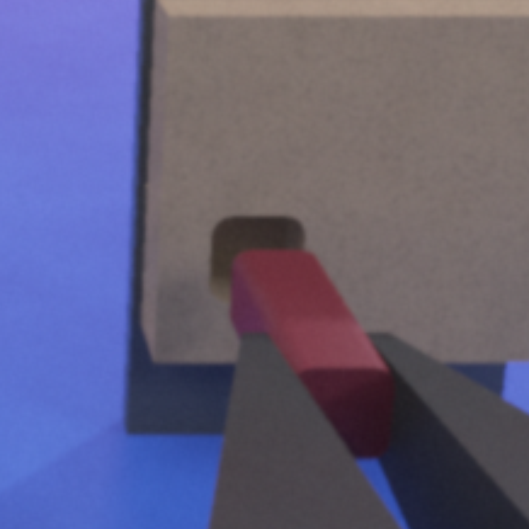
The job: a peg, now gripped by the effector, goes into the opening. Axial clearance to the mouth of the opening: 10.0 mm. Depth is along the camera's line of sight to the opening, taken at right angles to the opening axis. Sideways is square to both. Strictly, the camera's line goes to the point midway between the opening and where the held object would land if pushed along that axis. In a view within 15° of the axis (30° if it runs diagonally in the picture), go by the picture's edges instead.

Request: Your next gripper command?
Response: It's lined up and straight, so slide it straight in.
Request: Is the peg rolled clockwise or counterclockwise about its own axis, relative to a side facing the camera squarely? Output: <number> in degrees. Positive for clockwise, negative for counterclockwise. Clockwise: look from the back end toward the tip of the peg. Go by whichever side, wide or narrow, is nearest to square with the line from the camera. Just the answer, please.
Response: 29.2
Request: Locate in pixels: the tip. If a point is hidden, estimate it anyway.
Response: [273, 290]
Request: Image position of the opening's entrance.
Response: [257, 259]
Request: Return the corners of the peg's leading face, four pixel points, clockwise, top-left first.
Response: [233, 250], [320, 250], [314, 329], [228, 329]
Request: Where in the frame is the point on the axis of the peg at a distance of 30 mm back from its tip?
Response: [335, 404]
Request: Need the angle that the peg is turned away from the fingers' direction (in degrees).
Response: 0.0 deg
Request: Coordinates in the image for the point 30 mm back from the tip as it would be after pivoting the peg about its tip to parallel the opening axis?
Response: [335, 404]
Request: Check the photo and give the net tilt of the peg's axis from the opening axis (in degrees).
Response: 0.1 deg
